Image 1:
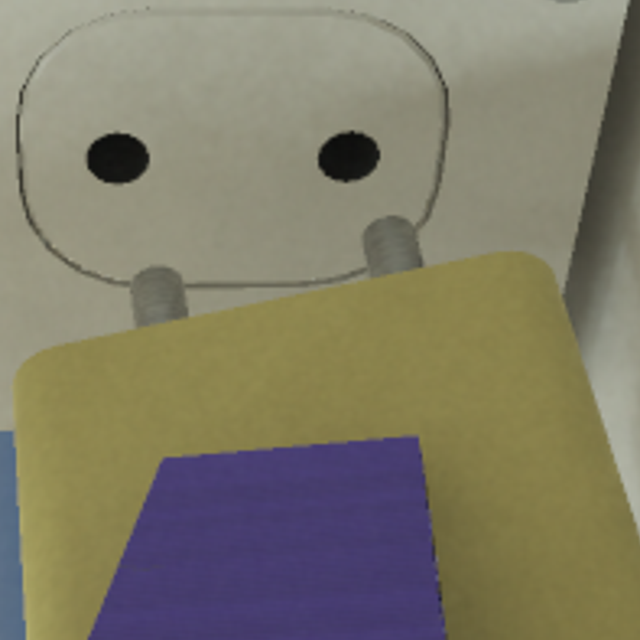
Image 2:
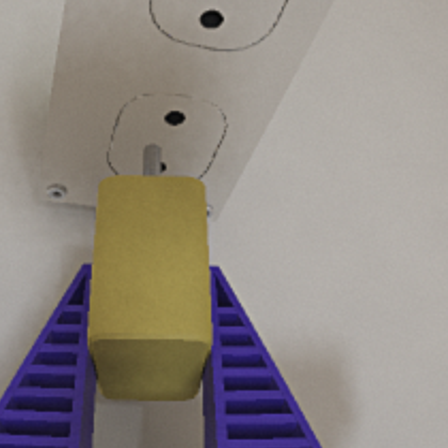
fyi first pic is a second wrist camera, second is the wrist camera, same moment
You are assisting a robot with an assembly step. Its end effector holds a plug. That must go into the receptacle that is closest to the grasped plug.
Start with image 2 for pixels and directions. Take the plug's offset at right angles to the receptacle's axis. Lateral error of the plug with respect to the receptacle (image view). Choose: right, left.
Left
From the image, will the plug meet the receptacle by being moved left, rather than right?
No
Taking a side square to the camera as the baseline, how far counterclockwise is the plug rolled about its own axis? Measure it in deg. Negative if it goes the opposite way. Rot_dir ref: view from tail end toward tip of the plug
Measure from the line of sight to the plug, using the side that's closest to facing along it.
0
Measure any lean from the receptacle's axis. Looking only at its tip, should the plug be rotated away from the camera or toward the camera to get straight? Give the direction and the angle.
Away from the camera, 2°
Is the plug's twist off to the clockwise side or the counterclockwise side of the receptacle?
counterclockwise
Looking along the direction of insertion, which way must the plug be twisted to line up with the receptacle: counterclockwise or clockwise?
clockwise
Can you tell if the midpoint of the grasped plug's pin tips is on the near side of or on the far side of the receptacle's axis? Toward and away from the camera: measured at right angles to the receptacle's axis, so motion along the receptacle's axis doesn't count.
far side
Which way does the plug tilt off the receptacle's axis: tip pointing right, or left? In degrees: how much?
1° right
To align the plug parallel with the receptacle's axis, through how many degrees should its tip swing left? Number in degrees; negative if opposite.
1
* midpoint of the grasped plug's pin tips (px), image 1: (271,257)
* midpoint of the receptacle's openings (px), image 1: (234,158)
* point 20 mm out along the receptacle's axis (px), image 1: (253,325)
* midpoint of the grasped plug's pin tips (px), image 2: (152,173)
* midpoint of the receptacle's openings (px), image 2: (165,143)
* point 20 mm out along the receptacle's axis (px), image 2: (167,203)
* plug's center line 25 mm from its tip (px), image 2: (150,257)
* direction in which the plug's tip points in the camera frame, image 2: [0.01, -0.88, 0.48]
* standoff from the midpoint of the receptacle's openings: 8.7 mm
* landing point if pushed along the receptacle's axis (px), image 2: (151,148)
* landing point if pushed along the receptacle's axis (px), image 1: (262,188)
